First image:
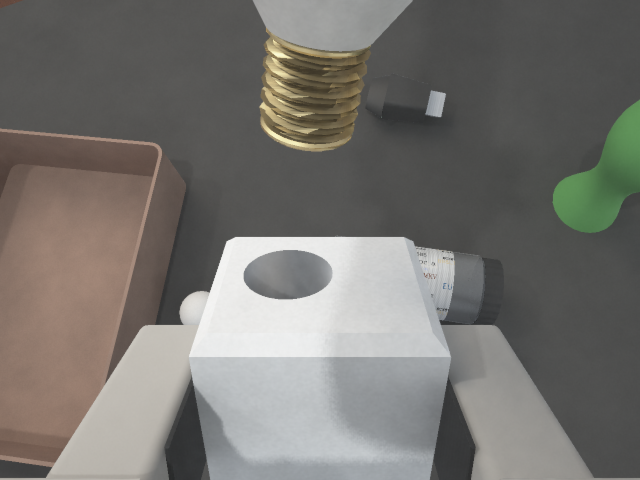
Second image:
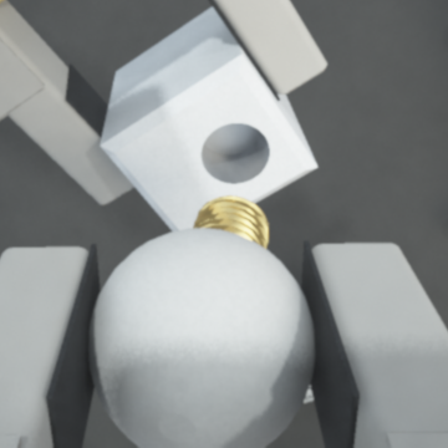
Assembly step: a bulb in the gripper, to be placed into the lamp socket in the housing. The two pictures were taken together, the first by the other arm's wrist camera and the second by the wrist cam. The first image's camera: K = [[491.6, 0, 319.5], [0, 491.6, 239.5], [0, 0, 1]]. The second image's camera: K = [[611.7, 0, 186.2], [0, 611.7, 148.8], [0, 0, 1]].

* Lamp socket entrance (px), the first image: (288, 272)
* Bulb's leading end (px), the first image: (306, 127)
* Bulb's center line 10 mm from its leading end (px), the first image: (315, 60)
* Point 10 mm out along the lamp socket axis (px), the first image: (286, 220)
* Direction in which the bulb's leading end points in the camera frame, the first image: [-0.14, 0.74, 0.65]
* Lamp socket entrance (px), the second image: (235, 154)
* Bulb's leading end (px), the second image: (232, 227)
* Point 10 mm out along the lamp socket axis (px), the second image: (240, 176)
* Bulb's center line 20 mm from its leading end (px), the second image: (215, 290)
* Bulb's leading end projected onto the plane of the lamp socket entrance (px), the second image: (221, 161)
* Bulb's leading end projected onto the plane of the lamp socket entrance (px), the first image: (308, 273)

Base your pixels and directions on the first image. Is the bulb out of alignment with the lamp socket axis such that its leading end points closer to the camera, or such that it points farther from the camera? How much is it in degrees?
12.0° farther

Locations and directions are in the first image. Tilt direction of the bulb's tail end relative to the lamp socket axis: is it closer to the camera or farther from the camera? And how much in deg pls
12.0° closer

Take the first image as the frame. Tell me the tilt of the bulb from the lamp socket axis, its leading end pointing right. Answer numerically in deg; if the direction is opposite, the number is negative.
-7.5

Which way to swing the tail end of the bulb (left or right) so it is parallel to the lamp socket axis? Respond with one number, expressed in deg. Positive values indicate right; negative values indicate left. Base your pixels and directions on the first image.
-7.5

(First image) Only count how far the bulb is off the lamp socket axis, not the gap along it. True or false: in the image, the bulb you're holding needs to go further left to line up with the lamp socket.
True

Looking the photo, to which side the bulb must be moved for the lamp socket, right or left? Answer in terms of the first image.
Left

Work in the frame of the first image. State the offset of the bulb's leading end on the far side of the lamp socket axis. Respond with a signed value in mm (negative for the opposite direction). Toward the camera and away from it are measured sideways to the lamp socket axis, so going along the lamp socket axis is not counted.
-0.4

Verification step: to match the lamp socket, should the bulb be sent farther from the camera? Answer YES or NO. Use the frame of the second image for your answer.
NO
